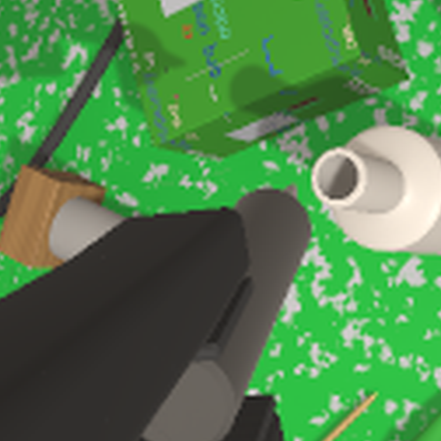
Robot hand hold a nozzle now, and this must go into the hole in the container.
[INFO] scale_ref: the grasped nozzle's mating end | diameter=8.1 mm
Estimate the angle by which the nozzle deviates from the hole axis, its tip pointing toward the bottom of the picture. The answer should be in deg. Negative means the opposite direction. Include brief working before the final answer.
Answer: Tip at [292, 188]
50 mm back along its center line: [238, 284]
If it were straight, that would be at [151, 162]
The difference has a component of 102.0 px toward the bottom of the picture
At about 6.94 px/mm, that's 102.0 / 6.94 = 14.7 mm
Its back end leans asin(14.7 / 50) = 17° that way, so its tip points toward the top of the picture
=> -17

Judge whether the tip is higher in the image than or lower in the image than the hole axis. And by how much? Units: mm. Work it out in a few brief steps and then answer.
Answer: Tip at [292, 188], hole at [337, 177]
Gap along the axis ≈ 21.2 mm
Pushed straight in, it lands at [336, 196]
Its miss has a component of 18.6 px toward the bottom of the picture
Scale that way ≈ 4.99 px/mm
Offset = 18.6 / 4.99 = 3.7 mm
=> lower, 3.7 mm

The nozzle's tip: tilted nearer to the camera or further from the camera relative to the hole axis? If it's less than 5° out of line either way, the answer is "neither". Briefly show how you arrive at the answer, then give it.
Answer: Tip at [292, 188]
50 mm back along its center line: [238, 284]
If it were straight, that would be at [151, 162]
The difference has a component of 92.6 px nearer to the camera
At about 5.95 px/mm, that's 92.6 / 5.95 = 15.6 mm
Its back end leans asin(15.6 / 50) = 18° that way, so its tip points further from the camera
=> further

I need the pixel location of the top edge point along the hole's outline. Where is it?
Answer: [342, 155]

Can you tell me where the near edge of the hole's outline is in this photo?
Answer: [358, 181]

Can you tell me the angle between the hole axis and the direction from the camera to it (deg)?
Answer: 23°

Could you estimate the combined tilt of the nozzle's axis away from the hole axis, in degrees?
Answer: 25°
